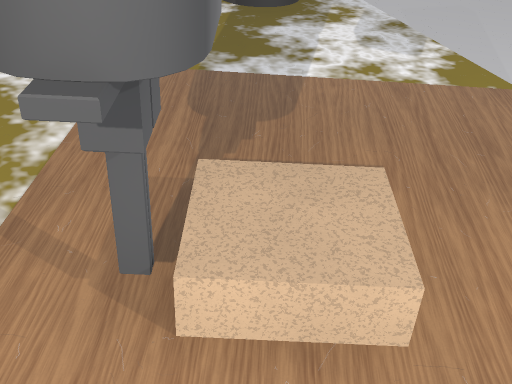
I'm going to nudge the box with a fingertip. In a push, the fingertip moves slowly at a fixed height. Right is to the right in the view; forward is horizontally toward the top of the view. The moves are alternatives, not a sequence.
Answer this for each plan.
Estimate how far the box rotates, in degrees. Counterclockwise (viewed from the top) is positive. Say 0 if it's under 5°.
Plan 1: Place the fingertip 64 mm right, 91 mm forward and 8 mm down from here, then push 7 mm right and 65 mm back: -12
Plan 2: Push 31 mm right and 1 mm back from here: 10
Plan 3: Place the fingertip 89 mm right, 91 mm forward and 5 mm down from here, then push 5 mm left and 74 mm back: -30
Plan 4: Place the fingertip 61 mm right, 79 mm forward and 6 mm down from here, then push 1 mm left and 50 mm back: 0
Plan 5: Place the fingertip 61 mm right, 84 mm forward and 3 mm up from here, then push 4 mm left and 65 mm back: 0
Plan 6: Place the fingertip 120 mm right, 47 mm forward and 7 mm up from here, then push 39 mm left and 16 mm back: 0
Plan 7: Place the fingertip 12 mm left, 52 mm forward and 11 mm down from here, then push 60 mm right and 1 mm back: -23
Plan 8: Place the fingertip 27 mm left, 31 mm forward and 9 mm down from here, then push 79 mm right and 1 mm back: -9
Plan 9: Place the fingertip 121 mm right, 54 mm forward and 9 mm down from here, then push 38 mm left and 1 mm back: 14
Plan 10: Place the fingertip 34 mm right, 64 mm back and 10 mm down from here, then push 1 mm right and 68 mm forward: -13
